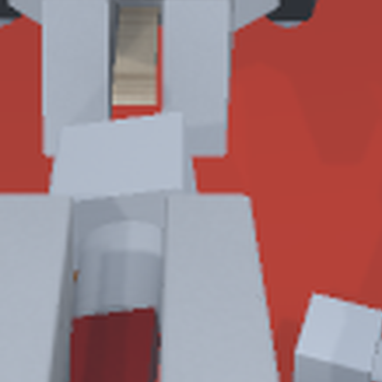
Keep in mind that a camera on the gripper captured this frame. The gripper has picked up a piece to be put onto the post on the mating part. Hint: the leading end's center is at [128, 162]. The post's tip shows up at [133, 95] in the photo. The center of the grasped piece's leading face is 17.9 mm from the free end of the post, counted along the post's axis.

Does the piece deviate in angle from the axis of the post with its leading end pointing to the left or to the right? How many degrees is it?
0°
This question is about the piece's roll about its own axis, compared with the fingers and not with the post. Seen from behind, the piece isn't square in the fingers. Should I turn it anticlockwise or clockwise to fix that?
clockwise
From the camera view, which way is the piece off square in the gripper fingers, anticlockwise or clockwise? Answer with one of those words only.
anticlockwise
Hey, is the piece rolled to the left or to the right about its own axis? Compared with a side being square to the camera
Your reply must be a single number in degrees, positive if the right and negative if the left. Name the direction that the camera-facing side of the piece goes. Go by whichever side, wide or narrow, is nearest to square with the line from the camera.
-12
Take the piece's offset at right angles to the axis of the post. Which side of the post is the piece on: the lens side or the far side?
the lens side
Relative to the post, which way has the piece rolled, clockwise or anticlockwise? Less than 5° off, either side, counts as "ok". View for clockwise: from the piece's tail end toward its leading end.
Anticlockwise
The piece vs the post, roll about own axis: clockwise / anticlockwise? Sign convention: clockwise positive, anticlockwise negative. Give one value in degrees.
-9
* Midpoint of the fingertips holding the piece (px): [118, 294]
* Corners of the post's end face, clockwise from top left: [112, 87], [155, 87], [155, 104], [112, 104]
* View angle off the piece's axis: 33°
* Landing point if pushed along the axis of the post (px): [134, 83]
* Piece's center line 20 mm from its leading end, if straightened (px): [120, 270]
